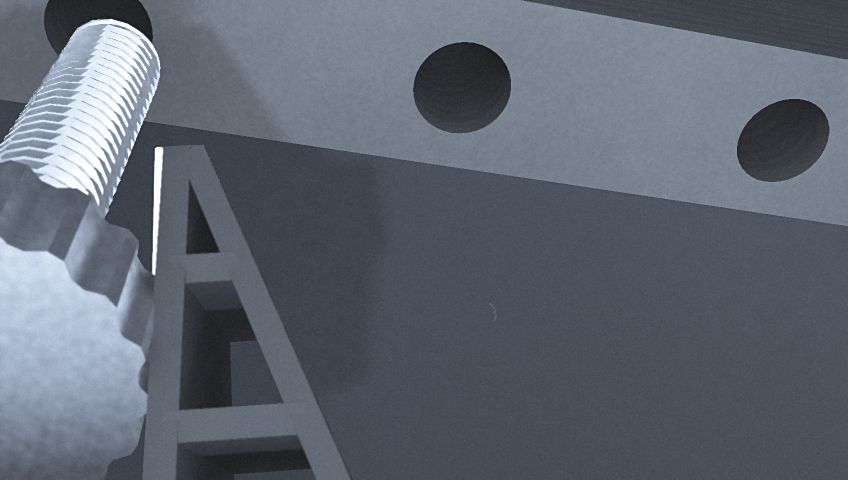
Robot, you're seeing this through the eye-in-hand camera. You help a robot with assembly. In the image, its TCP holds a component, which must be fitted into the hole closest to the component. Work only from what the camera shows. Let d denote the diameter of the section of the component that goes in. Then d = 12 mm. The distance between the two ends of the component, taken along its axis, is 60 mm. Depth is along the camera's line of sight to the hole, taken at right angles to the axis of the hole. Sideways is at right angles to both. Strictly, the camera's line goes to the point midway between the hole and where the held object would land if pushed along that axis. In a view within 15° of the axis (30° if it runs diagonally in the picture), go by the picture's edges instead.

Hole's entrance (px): [98, 29]
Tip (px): [114, 62]
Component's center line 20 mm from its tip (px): [77, 133]
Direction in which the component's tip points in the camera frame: [-0.07, -0.54, 0.84]
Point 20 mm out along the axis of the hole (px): [58, 96]

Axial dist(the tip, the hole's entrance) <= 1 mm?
Yes
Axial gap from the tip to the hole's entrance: 0.1 mm
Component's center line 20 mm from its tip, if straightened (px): [77, 133]
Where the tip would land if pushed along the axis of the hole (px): [114, 62]

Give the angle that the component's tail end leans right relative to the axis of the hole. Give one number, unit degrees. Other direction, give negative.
0

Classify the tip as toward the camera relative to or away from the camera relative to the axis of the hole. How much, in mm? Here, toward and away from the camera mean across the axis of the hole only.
2.9 mm away

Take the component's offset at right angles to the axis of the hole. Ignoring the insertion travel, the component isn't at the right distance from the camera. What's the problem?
It's too far from the camera.
